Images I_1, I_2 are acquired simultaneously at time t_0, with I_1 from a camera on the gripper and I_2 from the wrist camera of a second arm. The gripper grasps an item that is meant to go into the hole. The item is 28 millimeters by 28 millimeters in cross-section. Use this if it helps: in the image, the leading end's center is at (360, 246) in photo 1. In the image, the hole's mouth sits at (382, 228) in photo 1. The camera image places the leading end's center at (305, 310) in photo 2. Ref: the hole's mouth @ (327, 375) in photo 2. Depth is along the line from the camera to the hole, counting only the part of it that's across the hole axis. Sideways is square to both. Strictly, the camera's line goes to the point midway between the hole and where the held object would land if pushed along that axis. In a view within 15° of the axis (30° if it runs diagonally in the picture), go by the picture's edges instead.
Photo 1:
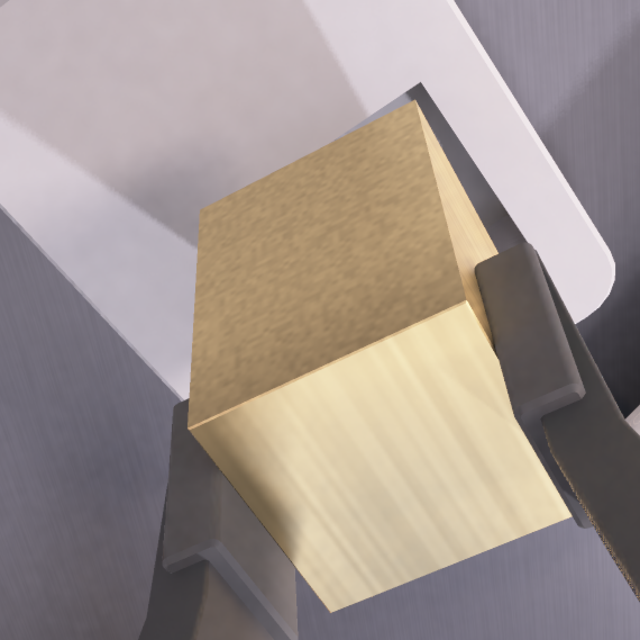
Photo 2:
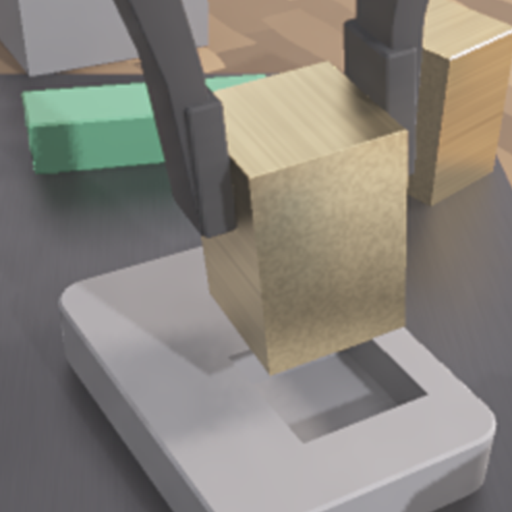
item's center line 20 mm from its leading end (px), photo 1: (374, 343)
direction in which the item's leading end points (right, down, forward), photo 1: [-0.01, -0.57, 0.82]
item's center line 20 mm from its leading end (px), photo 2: (298, 221)
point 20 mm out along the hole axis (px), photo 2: (333, 292)
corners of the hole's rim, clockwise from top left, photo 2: (228, 356), (349, 315), (429, 394), (303, 444)
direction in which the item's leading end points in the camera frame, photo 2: [0.02, 0.70, 0.71]
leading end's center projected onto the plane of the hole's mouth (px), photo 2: (302, 359)
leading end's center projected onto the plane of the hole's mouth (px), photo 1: (344, 200)

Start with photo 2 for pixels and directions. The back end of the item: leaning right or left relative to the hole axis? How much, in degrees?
5° left

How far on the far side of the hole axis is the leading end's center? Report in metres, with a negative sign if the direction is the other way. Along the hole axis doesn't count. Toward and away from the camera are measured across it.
0.0044

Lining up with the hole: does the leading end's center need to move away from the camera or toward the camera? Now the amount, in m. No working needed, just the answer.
0.0044 m toward

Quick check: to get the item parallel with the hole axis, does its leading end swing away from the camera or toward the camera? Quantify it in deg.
2° toward

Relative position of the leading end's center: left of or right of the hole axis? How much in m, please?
0.0051 m left

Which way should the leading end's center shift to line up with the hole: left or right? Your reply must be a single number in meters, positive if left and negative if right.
-0.0051

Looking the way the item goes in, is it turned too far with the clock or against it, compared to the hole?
With it

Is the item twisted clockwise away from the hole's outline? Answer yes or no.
Yes

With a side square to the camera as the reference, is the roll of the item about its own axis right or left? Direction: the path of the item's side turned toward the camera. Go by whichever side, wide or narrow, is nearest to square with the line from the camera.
right

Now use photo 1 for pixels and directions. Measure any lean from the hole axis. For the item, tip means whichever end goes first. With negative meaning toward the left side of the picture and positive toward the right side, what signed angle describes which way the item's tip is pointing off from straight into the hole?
+6°

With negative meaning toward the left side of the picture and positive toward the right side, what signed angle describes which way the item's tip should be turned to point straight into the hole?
-6°
